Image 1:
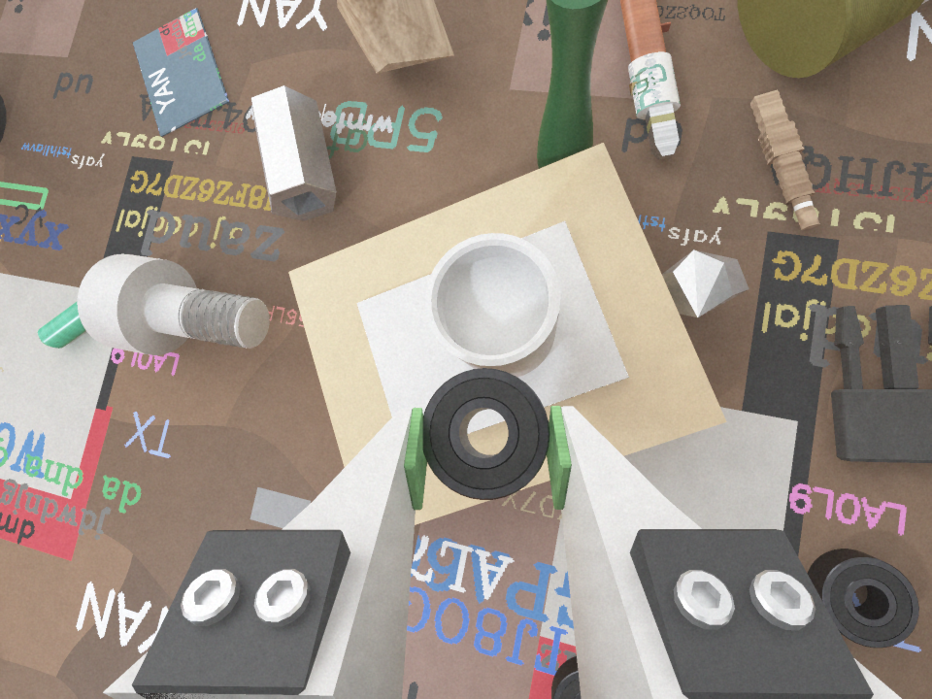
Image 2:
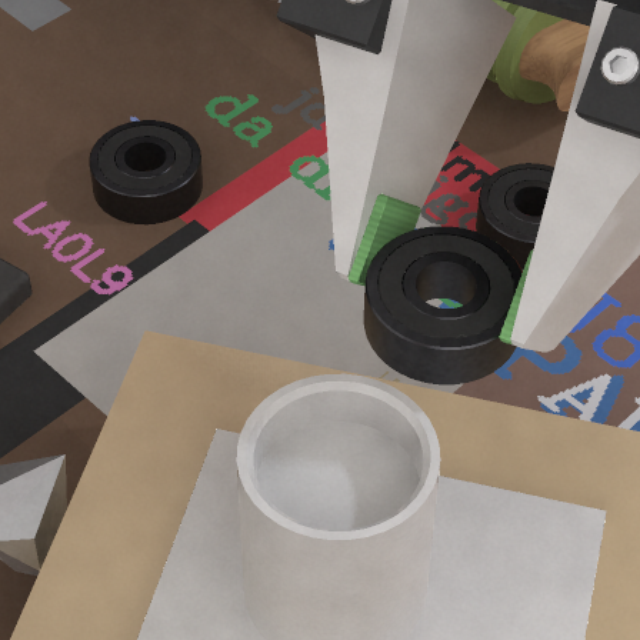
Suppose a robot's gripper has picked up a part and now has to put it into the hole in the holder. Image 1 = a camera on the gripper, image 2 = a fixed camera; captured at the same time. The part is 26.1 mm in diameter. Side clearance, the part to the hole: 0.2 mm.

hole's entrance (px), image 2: [338, 453]
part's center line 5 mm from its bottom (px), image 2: [444, 302]
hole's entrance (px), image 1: [491, 298]
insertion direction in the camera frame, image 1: [0.16, 0.12, 0.98]
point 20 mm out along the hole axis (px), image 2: [340, 373]
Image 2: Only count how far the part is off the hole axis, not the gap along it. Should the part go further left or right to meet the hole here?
left
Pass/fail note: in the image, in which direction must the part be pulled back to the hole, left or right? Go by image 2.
Left
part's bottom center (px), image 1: [489, 431]
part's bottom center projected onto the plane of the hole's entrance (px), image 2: [441, 329]
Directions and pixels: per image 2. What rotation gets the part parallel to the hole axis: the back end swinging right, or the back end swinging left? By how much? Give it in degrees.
0 degrees
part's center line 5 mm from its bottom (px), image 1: [486, 432]
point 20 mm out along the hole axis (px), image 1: [479, 272]
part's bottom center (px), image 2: [442, 321]
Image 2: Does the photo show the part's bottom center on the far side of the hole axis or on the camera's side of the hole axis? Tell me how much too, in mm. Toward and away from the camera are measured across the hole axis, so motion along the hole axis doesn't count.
far side, 26 mm
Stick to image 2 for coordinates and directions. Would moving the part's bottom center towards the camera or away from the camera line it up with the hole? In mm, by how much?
towards, 26 mm
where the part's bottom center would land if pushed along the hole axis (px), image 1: [490, 431]
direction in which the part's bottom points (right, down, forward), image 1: [0.18, 0.14, 0.97]
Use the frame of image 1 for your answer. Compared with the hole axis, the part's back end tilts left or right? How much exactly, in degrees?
left, 1 degree
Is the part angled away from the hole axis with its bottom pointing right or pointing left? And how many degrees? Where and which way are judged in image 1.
right, 1 degree
